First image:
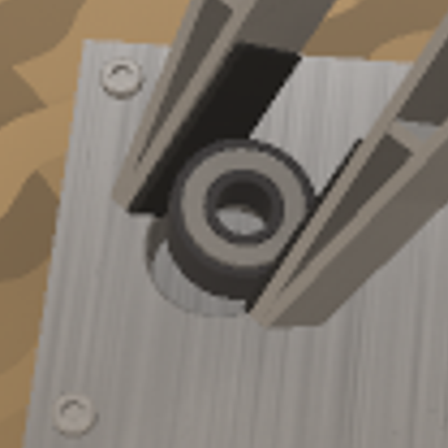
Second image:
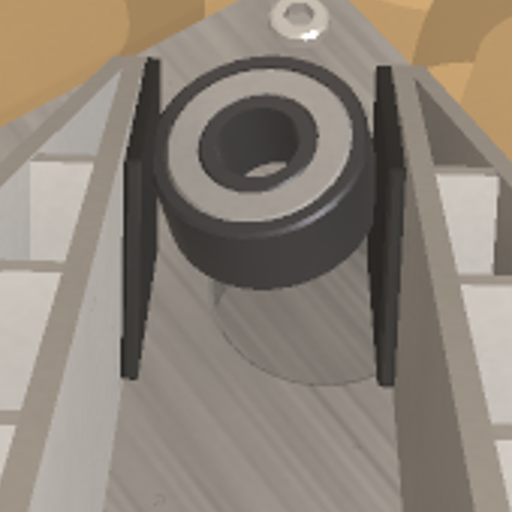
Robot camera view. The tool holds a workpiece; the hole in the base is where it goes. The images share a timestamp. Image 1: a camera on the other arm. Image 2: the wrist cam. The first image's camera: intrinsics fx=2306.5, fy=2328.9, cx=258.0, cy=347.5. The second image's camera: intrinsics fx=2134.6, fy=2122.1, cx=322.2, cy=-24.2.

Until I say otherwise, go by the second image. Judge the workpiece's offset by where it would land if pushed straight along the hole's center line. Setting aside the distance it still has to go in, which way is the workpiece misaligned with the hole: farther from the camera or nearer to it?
Farther
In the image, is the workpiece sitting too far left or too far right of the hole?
Left
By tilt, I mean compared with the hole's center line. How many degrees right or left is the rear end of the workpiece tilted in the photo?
10° left.
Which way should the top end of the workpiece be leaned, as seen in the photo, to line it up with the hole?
Right
